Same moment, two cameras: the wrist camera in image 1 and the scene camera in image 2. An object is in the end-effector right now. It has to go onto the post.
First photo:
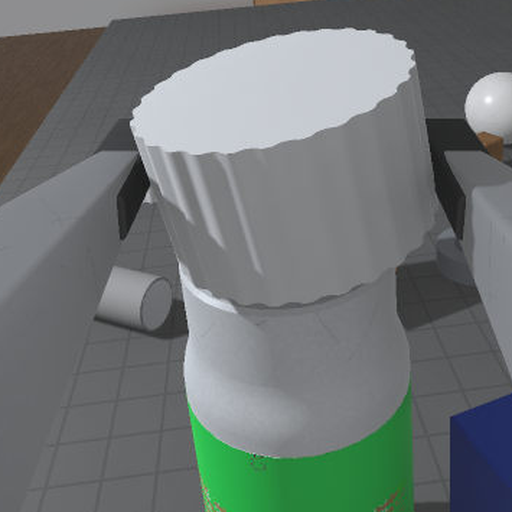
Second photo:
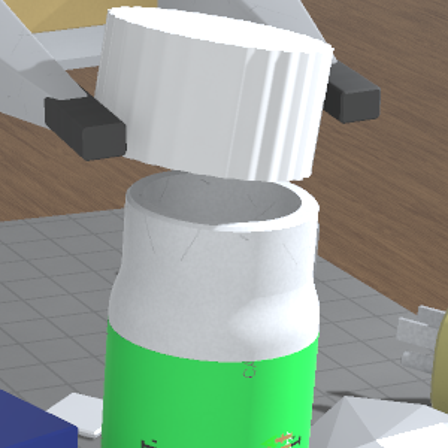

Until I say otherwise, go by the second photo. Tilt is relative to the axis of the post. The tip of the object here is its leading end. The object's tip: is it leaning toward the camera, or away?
toward
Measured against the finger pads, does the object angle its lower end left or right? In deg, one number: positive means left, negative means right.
13
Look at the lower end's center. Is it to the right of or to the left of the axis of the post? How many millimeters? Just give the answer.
Left, 5.7 mm
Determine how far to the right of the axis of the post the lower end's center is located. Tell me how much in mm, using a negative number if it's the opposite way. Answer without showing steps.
-5.7
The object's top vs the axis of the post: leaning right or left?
Right
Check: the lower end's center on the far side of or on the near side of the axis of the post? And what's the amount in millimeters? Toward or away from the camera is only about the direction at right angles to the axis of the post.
Far side, 1.9 mm
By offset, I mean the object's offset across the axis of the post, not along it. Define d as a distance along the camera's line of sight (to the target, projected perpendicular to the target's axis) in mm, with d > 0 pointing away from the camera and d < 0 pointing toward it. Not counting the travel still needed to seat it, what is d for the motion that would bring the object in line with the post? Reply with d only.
-1.9
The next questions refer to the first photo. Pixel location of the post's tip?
[286, 246]
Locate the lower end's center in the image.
[304, 216]
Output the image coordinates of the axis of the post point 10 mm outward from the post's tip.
[281, 201]
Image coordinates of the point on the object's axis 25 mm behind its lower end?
[274, 97]
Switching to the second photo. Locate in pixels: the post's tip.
[222, 196]
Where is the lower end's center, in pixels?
[199, 154]
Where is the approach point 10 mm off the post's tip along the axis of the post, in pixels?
[225, 153]
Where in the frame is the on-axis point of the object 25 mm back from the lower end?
[218, 42]
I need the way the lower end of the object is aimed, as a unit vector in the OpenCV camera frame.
[-0.17, 0.95, 0.25]
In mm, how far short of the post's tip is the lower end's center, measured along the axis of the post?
8.8 mm
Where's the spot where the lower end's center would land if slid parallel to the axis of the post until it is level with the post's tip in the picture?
[197, 192]
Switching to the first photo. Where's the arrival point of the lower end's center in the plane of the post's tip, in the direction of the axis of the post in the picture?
[308, 256]
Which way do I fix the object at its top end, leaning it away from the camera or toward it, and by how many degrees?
Away from the camera, 4°
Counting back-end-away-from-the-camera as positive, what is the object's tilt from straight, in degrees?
-4 degrees
